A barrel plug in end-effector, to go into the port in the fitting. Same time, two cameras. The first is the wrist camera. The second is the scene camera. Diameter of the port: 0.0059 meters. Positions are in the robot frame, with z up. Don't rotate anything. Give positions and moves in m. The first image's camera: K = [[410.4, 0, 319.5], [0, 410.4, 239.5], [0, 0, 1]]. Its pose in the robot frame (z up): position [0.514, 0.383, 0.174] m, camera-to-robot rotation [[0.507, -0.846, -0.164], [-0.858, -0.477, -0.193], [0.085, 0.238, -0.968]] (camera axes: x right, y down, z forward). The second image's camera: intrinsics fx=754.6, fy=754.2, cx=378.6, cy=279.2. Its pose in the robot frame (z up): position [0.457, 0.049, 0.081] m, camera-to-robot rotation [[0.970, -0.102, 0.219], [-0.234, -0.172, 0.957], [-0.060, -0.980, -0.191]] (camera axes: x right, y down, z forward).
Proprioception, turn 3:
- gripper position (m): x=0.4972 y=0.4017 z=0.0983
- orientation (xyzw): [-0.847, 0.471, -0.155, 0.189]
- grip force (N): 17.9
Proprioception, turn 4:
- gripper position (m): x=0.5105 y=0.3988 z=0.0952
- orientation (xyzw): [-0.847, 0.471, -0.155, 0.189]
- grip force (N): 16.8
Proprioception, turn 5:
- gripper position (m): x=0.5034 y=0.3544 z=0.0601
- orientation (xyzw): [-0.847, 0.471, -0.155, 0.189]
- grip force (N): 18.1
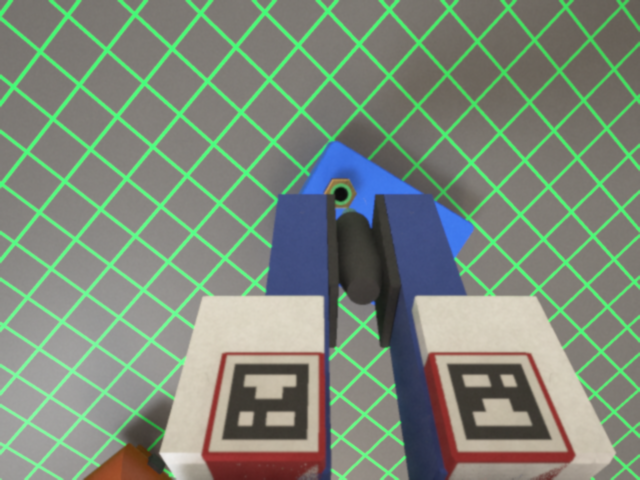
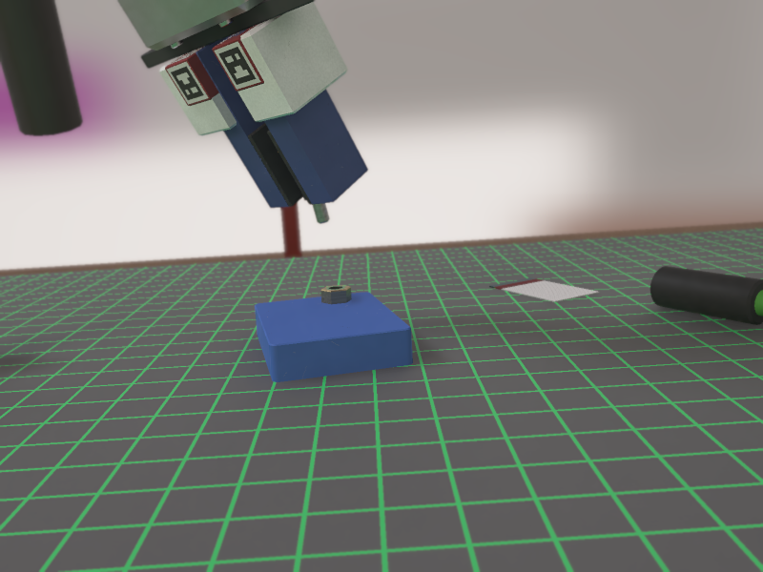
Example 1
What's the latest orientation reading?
[-0.847, 0.471, -0.155, 0.189]
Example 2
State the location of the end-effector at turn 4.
x=0.5105 y=0.3988 z=0.0952
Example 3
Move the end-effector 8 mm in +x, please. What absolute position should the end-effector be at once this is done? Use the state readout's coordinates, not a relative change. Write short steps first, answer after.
Now at x=0.5034 y=0.3544 z=0.0601
Move by x=0.0080 y=0.0000 z=0.0000
x: 0.5034 + 0.0080 = 0.5114
y: 0.3544 + 0.0000 = 0.3544
z: 0.0601 + 0.0000 = 0.0601
So: x=0.5114 y=0.3544 z=0.0601
